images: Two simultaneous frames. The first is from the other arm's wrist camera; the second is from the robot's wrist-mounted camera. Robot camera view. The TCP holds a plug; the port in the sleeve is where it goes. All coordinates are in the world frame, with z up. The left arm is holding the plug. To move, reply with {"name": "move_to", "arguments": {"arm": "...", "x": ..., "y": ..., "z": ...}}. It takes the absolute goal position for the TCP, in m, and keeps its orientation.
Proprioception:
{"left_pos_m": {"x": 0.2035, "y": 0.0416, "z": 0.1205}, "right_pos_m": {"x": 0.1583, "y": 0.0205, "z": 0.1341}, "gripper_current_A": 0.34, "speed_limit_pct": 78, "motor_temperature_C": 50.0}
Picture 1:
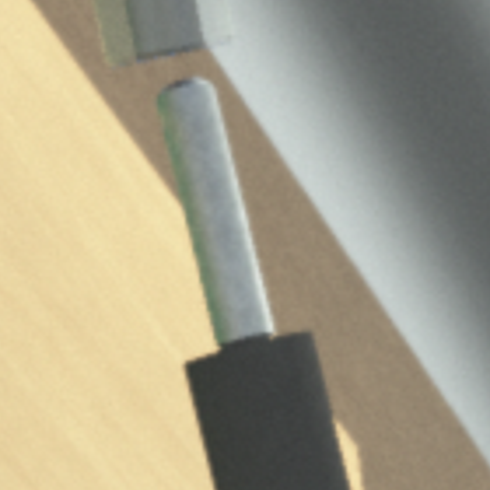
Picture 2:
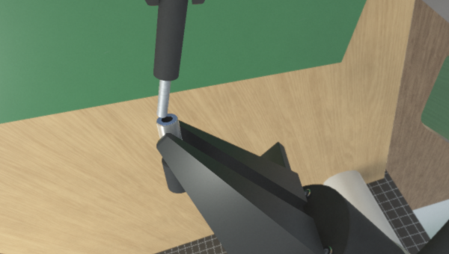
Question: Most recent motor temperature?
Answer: 50.0 C
